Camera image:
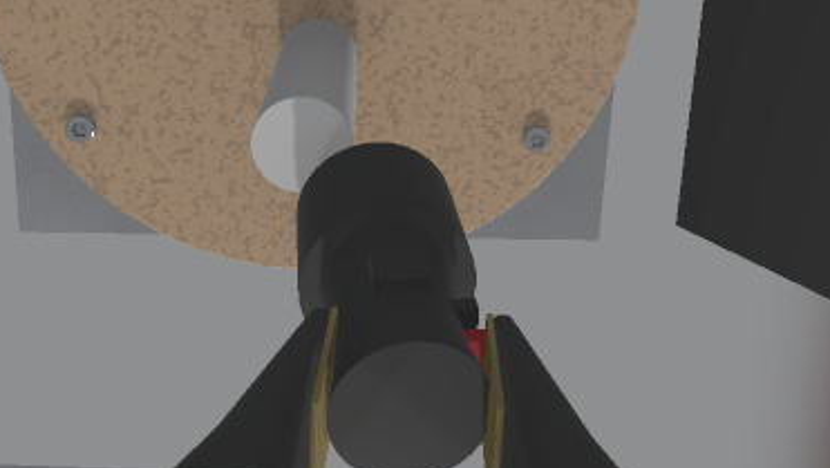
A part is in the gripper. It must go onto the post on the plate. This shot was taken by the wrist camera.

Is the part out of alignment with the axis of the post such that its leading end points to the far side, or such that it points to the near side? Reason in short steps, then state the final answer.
Leading end at (375, 212)
30 mm back along its center line: (397, 333)
If it were straight, that would be at (376, 319)
The difference has a component of 14.6 px to the far side
At about 7.62 px/mm, that's 14.6 / 7.62 = 1.9 mm
Its tail end leans asin(1.9 / 30) = 4° that way, so its leading end points to the near side
Answer: Near side

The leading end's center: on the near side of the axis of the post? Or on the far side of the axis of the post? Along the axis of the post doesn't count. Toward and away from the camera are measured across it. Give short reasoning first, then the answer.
Leading end at (375, 212), post at (302, 145)
Gap along the axis ≈ 1.6 mm
Pushed straight on, it lands at (374, 208)
Its miss has a component of 57.9 px to the far side
Scale that way ≈ 6.39 px/mm
Offset = 57.9 / 6.39 = 9.1 mm
Answer: Far side

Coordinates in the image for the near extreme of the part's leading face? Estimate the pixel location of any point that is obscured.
(381, 141)

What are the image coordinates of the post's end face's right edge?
(353, 148)

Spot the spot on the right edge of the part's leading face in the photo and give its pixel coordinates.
(451, 214)

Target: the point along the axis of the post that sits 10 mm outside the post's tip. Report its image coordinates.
(297, 171)

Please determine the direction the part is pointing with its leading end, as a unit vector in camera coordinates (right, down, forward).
[-0.15, -0.33, 0.93]
